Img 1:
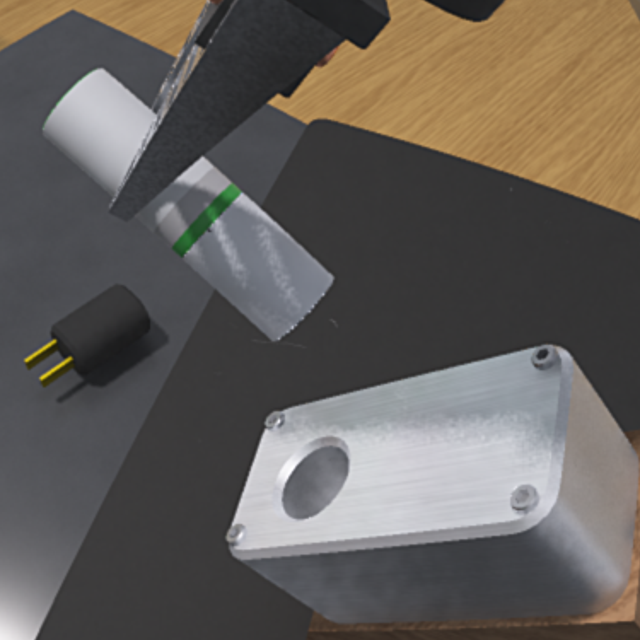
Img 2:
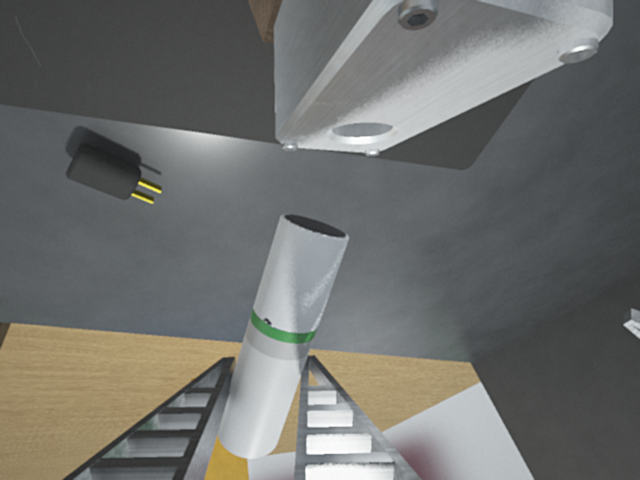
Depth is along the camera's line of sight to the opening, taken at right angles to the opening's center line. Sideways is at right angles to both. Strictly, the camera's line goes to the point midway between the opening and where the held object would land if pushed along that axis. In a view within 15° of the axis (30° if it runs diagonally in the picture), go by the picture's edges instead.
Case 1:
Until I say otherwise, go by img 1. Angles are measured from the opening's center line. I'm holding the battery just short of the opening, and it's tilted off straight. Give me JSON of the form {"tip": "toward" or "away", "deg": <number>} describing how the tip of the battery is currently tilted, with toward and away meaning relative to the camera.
{"tip": "toward", "deg": 22}
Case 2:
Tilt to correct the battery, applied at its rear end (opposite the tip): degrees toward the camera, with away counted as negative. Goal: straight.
22°
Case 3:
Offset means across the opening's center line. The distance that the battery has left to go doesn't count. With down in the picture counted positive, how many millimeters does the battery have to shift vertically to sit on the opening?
26.0 mm
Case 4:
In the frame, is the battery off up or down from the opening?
up
